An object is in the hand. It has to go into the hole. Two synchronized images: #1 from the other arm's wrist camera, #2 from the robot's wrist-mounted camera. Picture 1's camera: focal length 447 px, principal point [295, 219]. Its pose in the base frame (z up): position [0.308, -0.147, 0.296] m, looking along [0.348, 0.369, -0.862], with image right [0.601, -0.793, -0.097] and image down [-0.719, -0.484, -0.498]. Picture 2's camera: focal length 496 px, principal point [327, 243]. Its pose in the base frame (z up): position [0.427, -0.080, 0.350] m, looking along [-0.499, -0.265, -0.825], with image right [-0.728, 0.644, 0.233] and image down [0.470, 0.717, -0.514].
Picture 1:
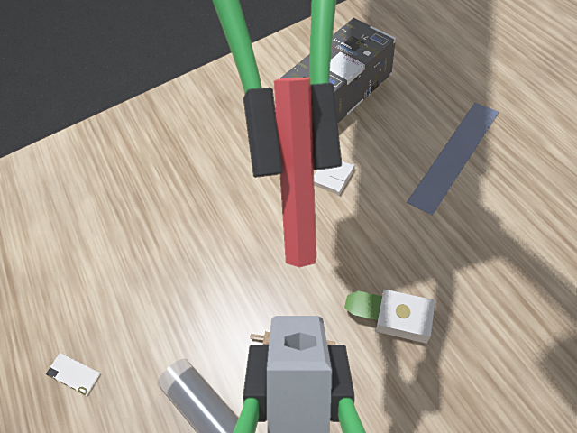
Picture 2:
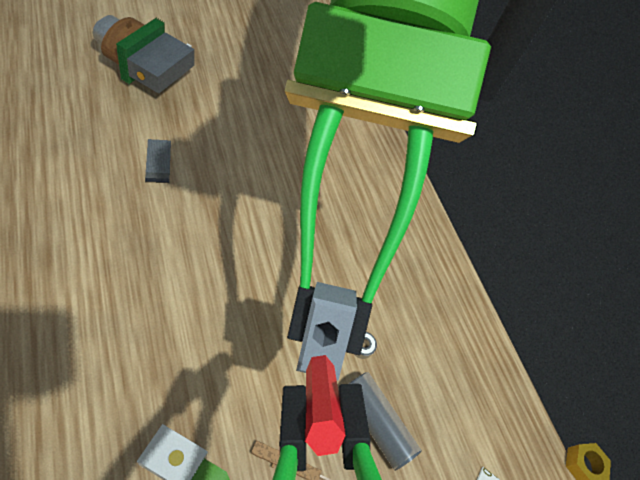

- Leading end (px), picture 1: [301, 259]
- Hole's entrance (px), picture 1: [300, 341]
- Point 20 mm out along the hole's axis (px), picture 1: [301, 288]
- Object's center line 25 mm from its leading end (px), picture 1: [297, 190]
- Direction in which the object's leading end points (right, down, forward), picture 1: [0.05, 0.93, 0.37]
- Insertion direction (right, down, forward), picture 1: [-0.01, 0.97, 0.23]
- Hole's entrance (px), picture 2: [325, 334]
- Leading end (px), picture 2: [320, 367]
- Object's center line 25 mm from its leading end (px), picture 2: [322, 391]
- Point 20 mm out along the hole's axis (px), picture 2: [323, 352]
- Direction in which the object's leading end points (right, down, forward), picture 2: [-0.04, -0.09, 1.00]
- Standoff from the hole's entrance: 29 mm
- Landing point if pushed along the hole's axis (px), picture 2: [324, 338]
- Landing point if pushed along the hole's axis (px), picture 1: [300, 338]
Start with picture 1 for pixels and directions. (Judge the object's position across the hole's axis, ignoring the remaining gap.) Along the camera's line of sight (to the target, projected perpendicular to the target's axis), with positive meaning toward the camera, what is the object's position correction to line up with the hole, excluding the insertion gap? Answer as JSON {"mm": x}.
{"mm": 2}
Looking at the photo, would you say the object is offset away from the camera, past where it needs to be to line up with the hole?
Yes
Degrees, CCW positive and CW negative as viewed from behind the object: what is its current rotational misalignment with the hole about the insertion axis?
-9°
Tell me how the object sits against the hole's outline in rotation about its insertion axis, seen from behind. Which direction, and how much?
Clockwise, 9 degrees
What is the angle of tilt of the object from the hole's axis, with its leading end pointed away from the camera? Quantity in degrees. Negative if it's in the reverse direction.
8
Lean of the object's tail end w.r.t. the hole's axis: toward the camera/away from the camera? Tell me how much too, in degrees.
Toward, 8°
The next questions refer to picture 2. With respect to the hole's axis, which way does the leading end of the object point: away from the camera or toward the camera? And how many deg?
Away, 8°
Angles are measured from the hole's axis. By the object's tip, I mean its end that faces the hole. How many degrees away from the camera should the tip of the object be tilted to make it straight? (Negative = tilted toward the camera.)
-8°
